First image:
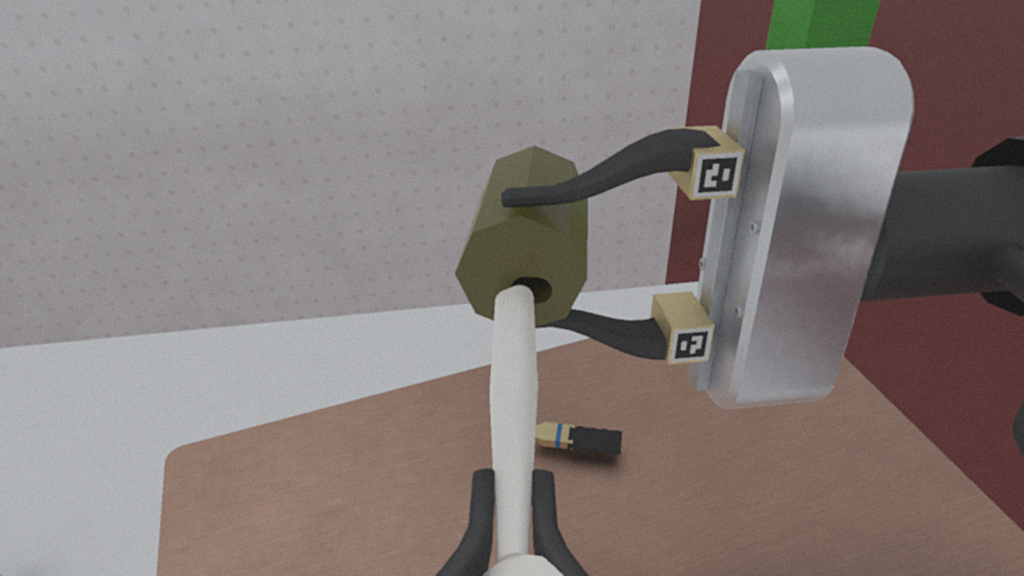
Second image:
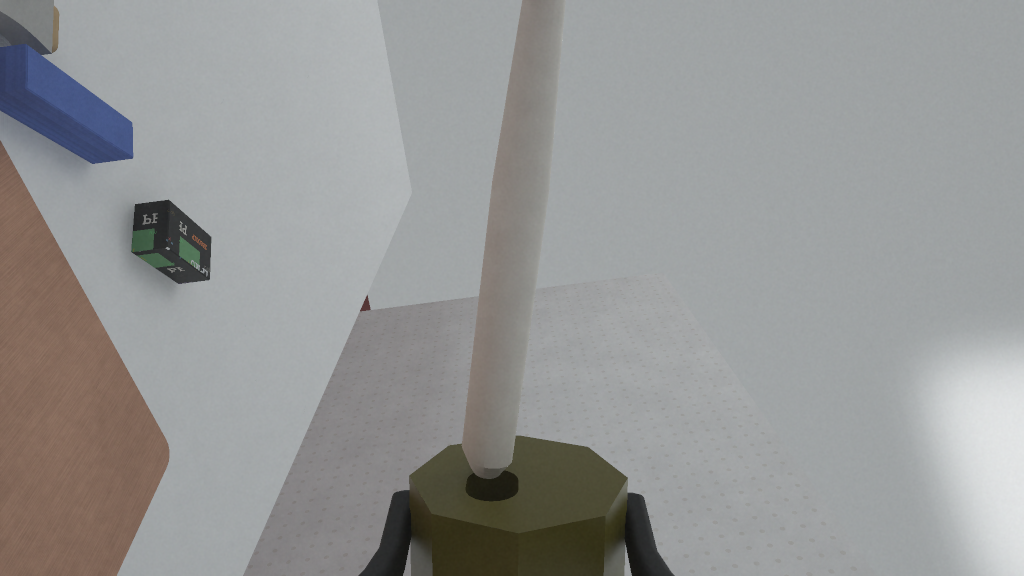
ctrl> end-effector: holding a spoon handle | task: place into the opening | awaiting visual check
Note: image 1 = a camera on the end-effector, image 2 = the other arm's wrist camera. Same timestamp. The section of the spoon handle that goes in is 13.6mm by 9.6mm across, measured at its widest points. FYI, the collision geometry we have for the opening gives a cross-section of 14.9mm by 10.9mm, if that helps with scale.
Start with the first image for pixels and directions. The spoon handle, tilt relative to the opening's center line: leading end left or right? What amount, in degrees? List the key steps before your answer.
Leading end at (514, 295)
50 mm back along its center line: (513, 367)
If it were straight, that would be at (498, 383)
The difference has a component of 12.9 px right
At about 3.41 px/mm, that's 12.9 / 3.41 = 3.8 mm
Its back end leans asin(3.8 / 50) = 4° that way, so its leading end points left
Final answer: left, 4°
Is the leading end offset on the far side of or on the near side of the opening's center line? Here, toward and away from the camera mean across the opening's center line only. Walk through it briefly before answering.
The first image: leading end at (514, 295), opening at (531, 290)
The second image: leading end at (484, 468), opening at (492, 484)
Let g be the gap along the axis, d the offset away from the first image's camera, and s the offset to the right in the first image
s ≈ -5.7 mm
In the first image it looks 2.6 mm out along the axis: 0.52 g + 0.85 d + 0.02 s = 2.6
In the second image it looks 3.3 mm out along the axis: 0.9 g + 0.07 d - 0.42 s = 3.3
Solving: g = 0.8 mm, d = 2.7 mm
Final answer: far side
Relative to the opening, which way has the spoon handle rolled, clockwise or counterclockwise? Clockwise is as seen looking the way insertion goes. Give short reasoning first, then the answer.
Across its leading end, its midline runs from (503, 299) to (524, 291)
Matched to the opening, that would run from (502, 295) to (525, 295)
So it's rolled about 23° counterclockwise
Final answer: counterclockwise
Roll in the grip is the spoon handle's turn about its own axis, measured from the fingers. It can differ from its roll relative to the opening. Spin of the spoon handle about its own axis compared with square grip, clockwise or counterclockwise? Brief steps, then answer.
Across its leading end, its midline runs from (503, 299) to (524, 291)
Square in the fingers, that would run from (502, 294) to (525, 295)
So it's rolled about 24° counterclockwise
Final answer: counterclockwise
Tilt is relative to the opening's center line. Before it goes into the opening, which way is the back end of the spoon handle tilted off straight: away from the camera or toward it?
The back end is tilted 7° toward the camera.
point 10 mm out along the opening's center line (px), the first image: (529, 305)
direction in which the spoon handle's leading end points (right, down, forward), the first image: [0.01, -0.41, 0.91]
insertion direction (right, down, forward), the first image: [0.10, -0.51, 0.85]
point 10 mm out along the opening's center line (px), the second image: (492, 438)
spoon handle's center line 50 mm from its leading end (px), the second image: (513, 244)
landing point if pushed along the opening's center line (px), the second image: (484, 471)
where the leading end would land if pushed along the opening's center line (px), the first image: (514, 293)
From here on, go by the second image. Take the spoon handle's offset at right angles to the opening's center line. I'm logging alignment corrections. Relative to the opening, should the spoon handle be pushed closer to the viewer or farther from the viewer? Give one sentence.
It should be pushed closer to the viewer.
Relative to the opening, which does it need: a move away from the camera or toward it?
toward
